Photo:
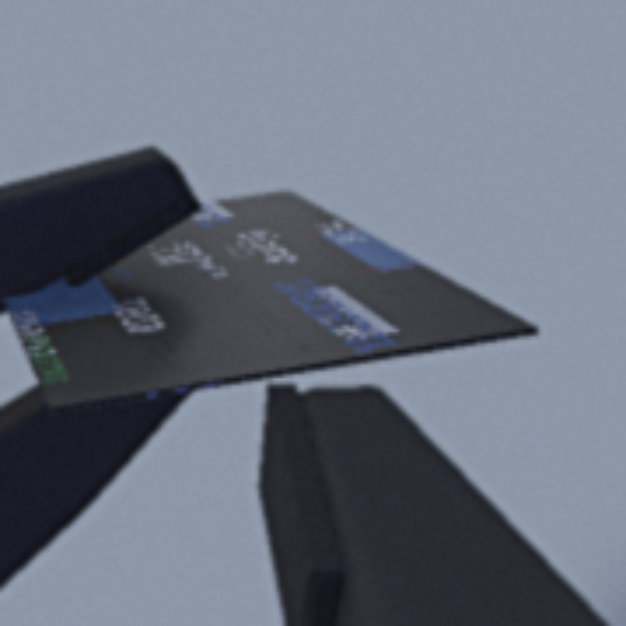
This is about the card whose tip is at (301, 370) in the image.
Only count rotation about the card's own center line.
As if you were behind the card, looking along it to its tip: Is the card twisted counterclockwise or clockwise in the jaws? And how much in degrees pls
counterclockwise, 25°

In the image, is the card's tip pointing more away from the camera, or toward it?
toward

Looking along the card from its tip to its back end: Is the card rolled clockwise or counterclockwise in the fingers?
clockwise

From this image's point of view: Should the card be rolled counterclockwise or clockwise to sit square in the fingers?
counterclockwise
